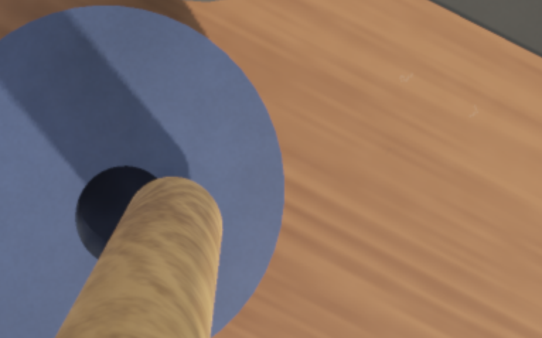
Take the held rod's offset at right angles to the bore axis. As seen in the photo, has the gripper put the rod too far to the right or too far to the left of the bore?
It has put it too far to the right.

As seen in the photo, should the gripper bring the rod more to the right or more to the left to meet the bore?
It should bring it more to the left.

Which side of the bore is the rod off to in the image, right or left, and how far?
Right, 8.7 mm

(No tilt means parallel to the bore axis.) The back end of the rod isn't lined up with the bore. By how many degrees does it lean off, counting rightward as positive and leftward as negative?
-8°

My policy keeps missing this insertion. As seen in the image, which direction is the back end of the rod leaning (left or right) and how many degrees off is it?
Left, 8 degrees

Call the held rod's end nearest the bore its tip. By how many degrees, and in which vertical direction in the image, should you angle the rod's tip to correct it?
3° down

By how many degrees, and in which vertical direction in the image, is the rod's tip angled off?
3° up
